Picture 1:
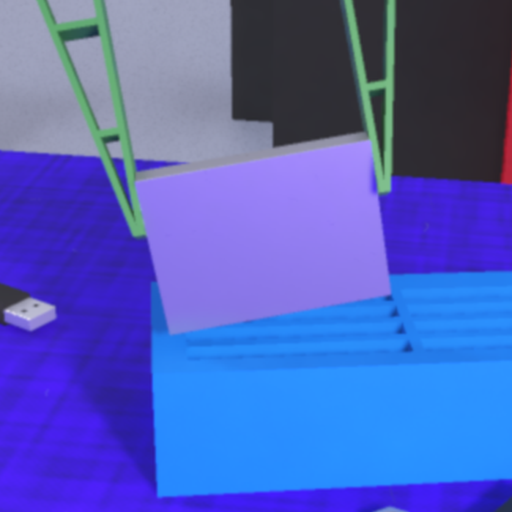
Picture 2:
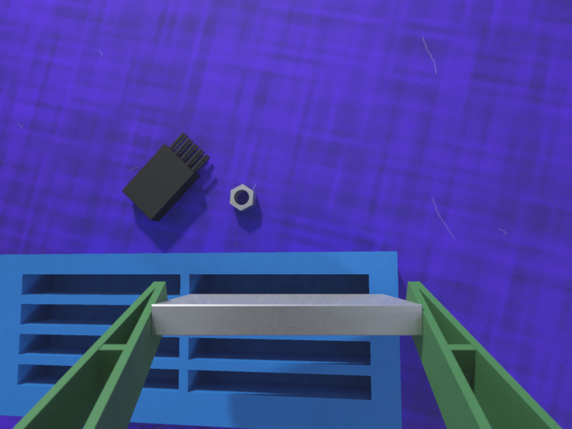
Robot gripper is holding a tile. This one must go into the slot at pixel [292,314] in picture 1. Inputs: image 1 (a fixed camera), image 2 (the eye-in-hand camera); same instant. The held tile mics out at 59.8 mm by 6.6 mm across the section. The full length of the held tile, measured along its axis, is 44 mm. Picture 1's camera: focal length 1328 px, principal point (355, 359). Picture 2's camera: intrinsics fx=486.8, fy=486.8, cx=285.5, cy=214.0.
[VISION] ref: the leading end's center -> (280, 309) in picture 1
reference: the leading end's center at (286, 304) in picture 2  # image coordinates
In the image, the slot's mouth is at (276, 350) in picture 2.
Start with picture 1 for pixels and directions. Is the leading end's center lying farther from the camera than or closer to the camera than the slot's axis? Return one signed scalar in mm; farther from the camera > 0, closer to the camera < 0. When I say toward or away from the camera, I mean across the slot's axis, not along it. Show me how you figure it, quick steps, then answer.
Picture 1: leading end at (280, 309), slot at (292, 314)
Picture 2: leading end at (286, 304), slot at (276, 350)
Let g be the gap along the axis, d the offset away from picture 1's camera, and s the offset to the right in picture 1
s ≈ -3.4 mm
In picture 1 it looks 1.3 mm out along the axis: 0.9 g + 0.44 d = 1.3
In picture 2 it looks -8.0 mm across the axis (down is positive): 0.65 d - 0.76 s = -8.0
Solving: g = 9.4 mm, d = -16.3 mm
Final answer: -16.3

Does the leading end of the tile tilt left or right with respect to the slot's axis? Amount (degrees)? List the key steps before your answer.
Leading end at (280, 309)
30 mm back along its center line: (261, 207)
If it were straight, that would be at (280, 205)
The difference has a component of 19.3 px left
At about 3.88 px/mm, that's 19.3 / 3.88 = 5.0 mm
Its tail end leans asin(5.0 / 30) = 10° that way, so its leading end points right
Final answer: right, 10°

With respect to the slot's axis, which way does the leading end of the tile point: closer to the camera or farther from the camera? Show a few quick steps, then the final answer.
If it were straight, the tile would be seen about 64° from end-on
It's seen about 63° from end-on
Its tail end leans 64 - 63 = 1° closer to the camera, so its leading end points farther from the camera
Final answer: farther

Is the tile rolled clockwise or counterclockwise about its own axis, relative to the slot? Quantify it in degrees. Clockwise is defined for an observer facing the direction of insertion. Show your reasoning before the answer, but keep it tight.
Across its leading end, its midline runs from (169, 329) to (389, 289)
Matched to the slot, that would run from (169, 330) to (389, 289)
So it's rolled about 0°
Final answer: 0°

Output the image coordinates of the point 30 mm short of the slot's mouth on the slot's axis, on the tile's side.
(293, 215)

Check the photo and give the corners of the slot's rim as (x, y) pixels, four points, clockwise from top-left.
(184, 312), (395, 305), (400, 316), (184, 324)

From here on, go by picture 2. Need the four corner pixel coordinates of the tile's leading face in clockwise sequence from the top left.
(190, 294), (382, 294), (383, 315), (189, 315)

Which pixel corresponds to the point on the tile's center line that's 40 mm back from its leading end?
(286, 318)

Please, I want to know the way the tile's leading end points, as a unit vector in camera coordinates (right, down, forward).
[0.00, 0.11, 0.99]

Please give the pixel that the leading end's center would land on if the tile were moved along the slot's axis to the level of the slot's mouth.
(291, 302)

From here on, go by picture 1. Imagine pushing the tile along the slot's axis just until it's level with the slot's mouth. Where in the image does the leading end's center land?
(279, 340)

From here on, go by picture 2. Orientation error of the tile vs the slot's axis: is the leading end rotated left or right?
left

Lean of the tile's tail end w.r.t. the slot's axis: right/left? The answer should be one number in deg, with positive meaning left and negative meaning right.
-10
